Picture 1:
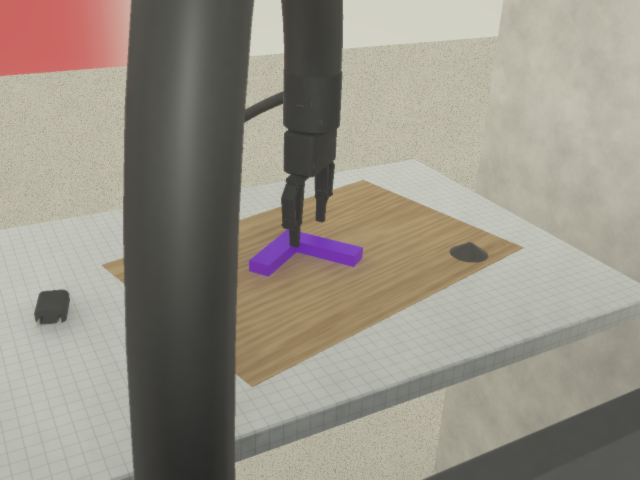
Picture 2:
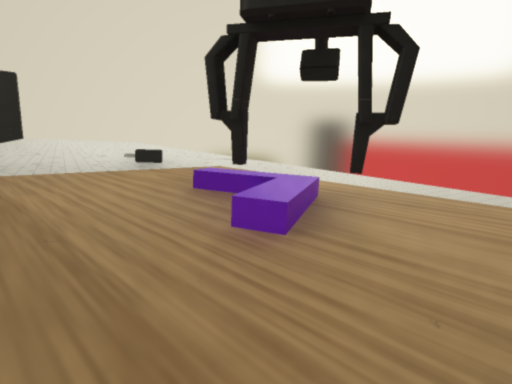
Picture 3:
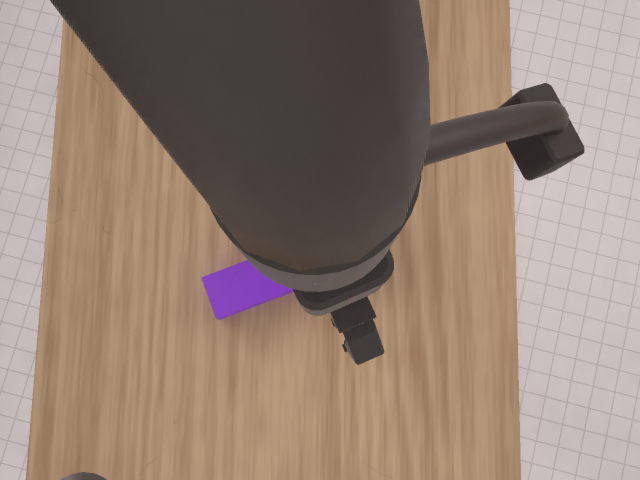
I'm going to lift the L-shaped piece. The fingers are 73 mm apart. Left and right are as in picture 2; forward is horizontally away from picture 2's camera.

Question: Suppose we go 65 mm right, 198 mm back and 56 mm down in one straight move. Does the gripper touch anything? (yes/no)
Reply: yes
